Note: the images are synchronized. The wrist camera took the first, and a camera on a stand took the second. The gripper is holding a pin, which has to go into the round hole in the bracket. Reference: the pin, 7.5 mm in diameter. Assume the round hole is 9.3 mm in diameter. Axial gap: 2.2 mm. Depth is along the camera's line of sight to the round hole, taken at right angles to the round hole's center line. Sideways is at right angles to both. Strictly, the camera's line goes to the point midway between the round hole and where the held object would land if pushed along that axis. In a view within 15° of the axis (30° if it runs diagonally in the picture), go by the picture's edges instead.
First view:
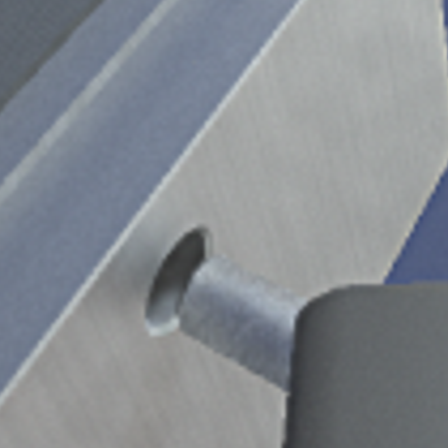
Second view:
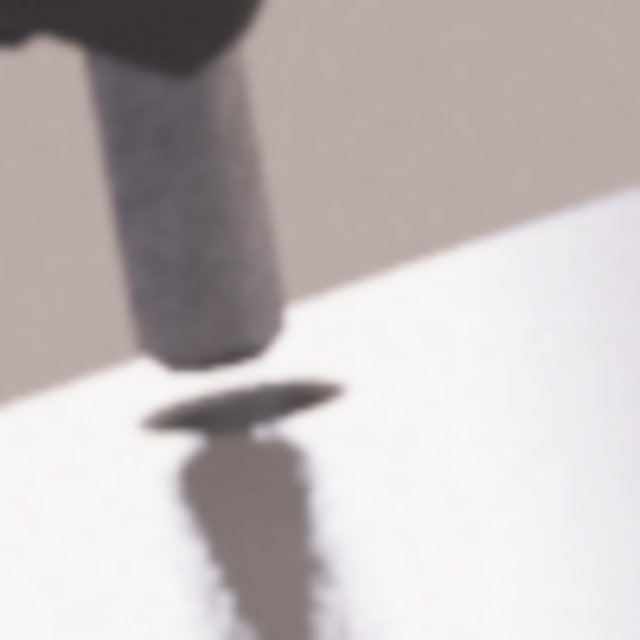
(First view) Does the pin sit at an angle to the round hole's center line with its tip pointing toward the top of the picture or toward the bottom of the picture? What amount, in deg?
0°
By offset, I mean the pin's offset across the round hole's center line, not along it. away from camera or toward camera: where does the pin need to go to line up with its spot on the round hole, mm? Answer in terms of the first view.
away from camera, 0.9 mm
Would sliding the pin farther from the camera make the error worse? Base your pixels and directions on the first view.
No
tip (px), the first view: [194, 289]
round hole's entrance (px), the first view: [181, 280]
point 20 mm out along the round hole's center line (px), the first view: [347, 369]
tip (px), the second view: [217, 362]
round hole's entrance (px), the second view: [242, 406]
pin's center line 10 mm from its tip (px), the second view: [181, 158]
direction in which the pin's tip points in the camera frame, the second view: [0.16, 0.93, 0.33]
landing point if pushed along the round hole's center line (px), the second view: [225, 407]
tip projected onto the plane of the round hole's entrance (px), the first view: [177, 279]
